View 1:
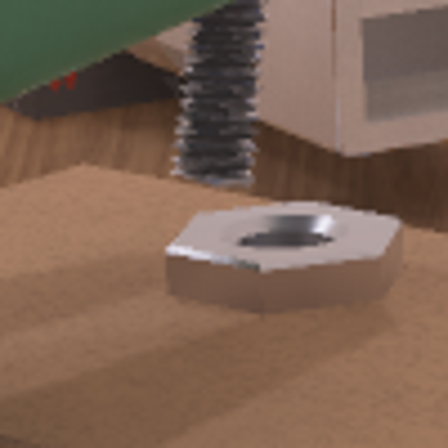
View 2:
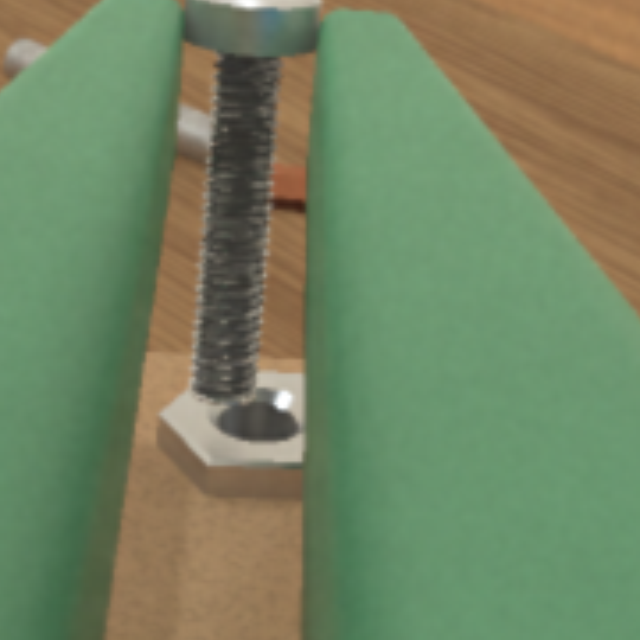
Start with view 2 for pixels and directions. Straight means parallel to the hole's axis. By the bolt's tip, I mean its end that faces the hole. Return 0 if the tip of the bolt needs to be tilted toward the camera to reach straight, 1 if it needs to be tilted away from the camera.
1
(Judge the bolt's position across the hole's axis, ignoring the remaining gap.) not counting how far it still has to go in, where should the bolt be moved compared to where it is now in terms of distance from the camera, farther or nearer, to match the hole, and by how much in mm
farther, 4 mm
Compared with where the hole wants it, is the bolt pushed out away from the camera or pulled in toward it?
Pulled in
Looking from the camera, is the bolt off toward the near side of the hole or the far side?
Near side
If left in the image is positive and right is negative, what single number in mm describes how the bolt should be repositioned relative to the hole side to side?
-3 mm
